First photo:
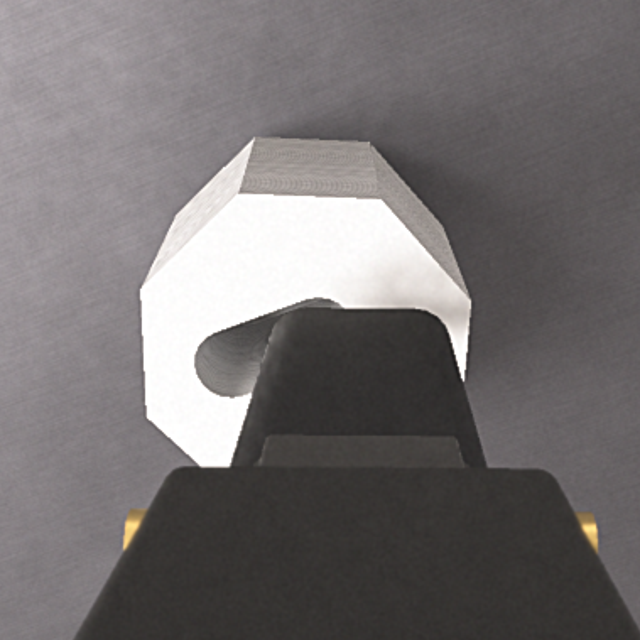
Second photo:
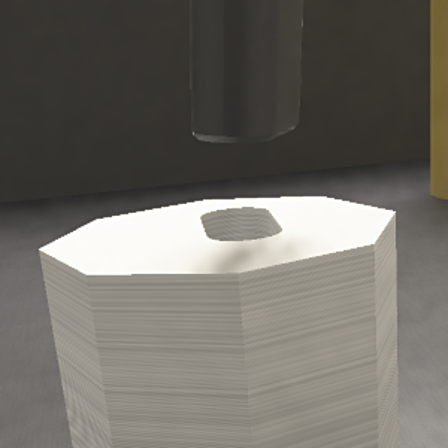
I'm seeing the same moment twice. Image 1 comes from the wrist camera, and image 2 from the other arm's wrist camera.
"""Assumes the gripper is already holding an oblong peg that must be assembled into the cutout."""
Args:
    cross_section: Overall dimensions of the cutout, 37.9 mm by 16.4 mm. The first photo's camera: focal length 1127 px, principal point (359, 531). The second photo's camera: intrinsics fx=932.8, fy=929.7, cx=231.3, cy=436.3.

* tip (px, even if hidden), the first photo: (360, 345)
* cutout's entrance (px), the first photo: (273, 348)
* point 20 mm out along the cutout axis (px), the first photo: (270, 381)
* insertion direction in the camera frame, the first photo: [-0.03, -0.48, 0.88]
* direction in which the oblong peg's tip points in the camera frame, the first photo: [0.00, -0.40, 0.92]
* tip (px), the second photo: (248, 133)
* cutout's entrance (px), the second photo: (239, 222)
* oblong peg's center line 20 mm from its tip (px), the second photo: (249, 22)
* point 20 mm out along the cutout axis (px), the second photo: (231, 130)
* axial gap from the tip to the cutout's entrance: 21 mm
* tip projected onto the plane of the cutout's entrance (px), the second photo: (256, 241)
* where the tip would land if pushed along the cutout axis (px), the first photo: (357, 312)
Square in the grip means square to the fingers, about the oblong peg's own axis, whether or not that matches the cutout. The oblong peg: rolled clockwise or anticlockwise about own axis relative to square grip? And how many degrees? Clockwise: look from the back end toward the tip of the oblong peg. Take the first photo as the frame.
0 deg
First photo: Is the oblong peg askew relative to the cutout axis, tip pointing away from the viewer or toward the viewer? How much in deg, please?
away, 5 deg
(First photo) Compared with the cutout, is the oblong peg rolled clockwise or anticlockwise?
clockwise
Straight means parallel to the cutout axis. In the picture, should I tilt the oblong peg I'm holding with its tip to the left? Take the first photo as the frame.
Yes
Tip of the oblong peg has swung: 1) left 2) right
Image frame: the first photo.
2
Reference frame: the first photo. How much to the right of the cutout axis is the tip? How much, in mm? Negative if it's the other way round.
19
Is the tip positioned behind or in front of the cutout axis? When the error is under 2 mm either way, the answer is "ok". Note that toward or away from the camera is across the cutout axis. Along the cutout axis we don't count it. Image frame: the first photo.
in front
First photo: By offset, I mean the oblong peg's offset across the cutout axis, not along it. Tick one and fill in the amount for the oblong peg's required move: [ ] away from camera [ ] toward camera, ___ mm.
Away from camera, 9 mm
